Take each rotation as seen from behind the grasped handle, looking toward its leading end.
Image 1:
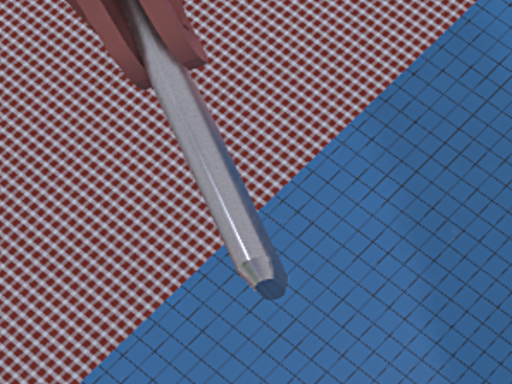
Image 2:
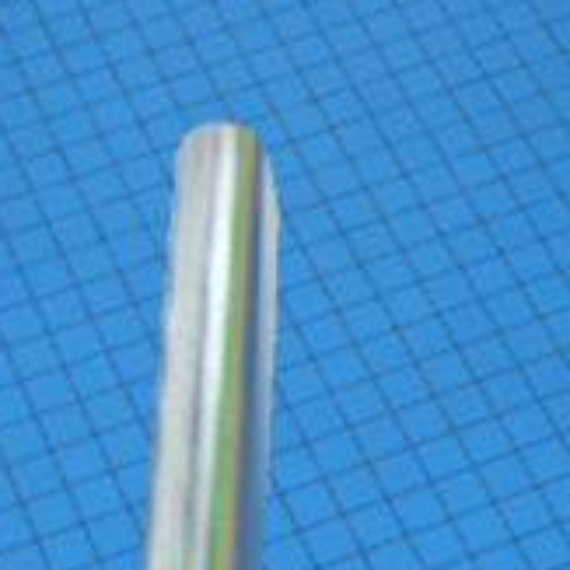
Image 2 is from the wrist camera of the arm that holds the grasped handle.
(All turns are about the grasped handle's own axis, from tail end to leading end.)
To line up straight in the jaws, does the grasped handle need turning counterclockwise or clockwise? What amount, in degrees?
clockwise, 5.4°
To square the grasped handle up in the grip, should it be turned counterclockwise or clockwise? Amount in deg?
clockwise, 5.4°
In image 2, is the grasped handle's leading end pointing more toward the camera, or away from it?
away
